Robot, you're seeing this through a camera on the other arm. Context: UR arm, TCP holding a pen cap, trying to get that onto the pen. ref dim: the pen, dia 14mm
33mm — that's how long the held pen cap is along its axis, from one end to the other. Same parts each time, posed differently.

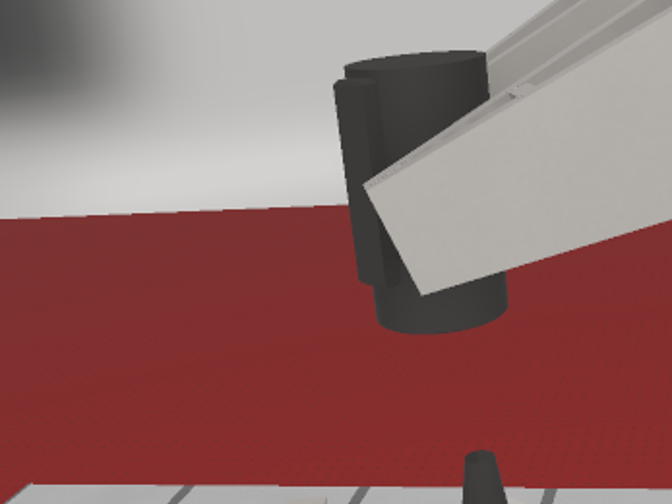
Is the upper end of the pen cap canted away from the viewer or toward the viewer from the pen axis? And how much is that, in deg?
0.0°
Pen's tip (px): [479, 456]
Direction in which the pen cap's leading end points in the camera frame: [0.08, 0.95, 0.30]

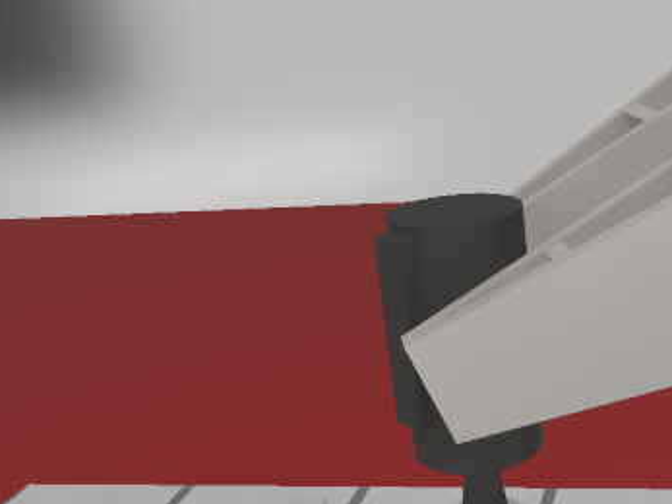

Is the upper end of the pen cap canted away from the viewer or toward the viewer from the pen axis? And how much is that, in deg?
0.0°
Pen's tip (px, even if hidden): [479, 456]
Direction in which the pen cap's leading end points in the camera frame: [0.08, 0.95, 0.30]

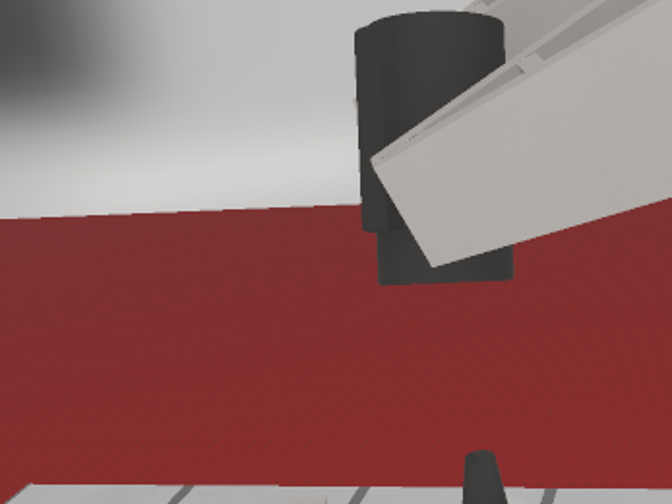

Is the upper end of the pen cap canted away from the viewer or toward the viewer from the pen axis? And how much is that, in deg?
Away, 16.7°
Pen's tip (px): [479, 456]
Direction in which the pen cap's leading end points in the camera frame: [0.04, 1.00, 0.01]

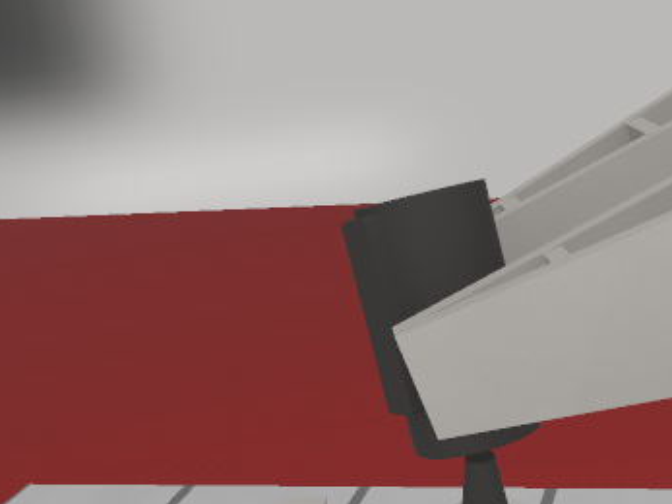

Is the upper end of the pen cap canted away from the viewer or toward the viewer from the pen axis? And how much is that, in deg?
Away, 10.8°
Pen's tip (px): [479, 456]
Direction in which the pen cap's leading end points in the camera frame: [0.23, 0.97, 0.12]

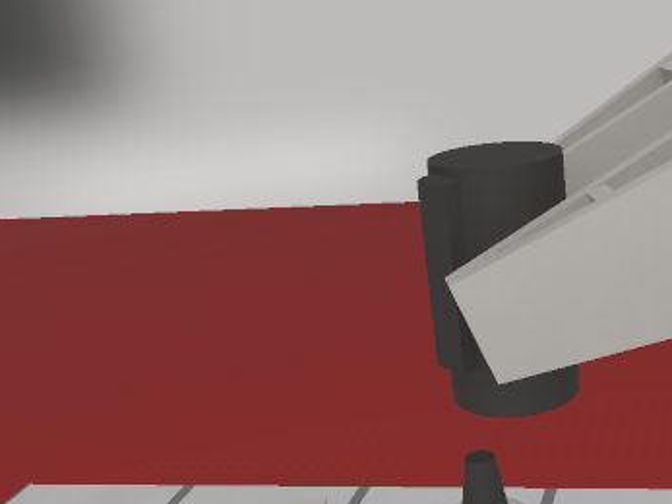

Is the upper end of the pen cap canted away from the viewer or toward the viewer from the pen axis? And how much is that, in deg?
0.0°
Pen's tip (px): [479, 456]
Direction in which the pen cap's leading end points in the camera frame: [0.08, 0.95, 0.30]
